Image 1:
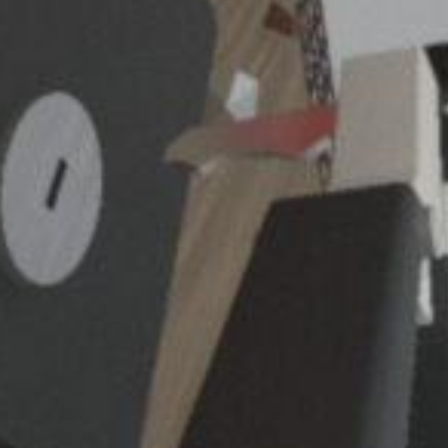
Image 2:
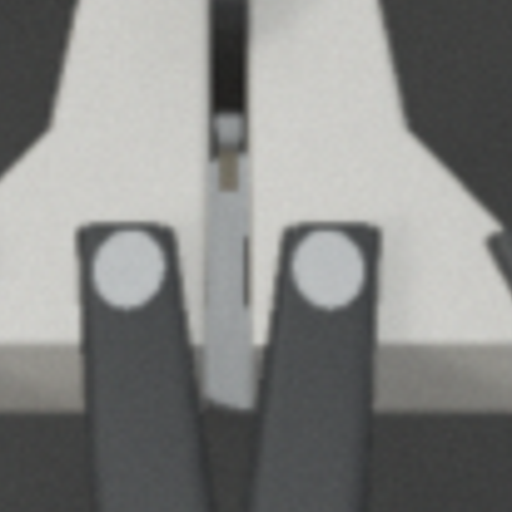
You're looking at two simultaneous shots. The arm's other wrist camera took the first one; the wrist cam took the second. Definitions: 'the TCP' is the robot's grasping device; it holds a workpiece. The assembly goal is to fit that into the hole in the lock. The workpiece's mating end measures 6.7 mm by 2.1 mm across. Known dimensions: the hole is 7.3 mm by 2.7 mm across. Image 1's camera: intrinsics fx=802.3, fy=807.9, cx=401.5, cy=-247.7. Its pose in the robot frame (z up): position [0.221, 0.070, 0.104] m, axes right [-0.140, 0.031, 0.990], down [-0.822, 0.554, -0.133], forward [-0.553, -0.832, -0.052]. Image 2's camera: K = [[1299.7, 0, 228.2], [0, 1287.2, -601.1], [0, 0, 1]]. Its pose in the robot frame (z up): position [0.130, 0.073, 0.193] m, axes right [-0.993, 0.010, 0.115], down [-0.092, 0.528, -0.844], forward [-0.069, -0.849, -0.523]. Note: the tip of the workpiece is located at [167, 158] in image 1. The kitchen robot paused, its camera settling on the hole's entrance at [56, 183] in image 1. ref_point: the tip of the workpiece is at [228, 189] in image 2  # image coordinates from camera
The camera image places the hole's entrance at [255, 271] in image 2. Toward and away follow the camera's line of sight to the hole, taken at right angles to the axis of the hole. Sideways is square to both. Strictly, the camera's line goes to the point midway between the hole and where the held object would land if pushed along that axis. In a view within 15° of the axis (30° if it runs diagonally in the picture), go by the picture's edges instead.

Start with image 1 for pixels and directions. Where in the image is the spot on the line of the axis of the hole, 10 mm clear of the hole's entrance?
[117, 172]
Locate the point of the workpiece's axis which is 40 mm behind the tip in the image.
[435, 109]
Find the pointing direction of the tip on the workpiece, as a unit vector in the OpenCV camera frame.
[-0.97, 0.23, 0.12]
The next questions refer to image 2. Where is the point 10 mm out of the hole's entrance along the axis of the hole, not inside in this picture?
[256, 225]
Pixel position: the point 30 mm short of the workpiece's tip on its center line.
[228, 13]
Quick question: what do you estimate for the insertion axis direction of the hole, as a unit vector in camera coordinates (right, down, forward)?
[0.00, 0.85, 0.53]
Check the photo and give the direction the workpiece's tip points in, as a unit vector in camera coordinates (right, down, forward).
[0.00, 0.85, 0.53]
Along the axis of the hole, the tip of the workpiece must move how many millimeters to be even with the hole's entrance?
19.7 mm
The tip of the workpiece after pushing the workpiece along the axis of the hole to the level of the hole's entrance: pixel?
[228, 283]
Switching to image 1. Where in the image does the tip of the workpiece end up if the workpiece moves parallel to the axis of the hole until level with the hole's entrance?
[43, 181]
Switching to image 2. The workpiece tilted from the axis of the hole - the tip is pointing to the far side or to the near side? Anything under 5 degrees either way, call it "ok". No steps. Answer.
ok
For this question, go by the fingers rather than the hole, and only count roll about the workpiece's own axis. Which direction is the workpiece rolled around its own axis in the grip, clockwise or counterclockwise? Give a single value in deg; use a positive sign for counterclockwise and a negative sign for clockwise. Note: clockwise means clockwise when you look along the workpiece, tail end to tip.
0
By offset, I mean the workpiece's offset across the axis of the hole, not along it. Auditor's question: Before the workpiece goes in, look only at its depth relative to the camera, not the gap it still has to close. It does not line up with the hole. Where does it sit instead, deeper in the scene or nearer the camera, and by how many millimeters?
Nearer the camera, 1.3 mm
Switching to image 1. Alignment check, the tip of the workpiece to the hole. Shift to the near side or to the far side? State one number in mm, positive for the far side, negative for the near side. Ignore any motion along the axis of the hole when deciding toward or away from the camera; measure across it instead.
3.2
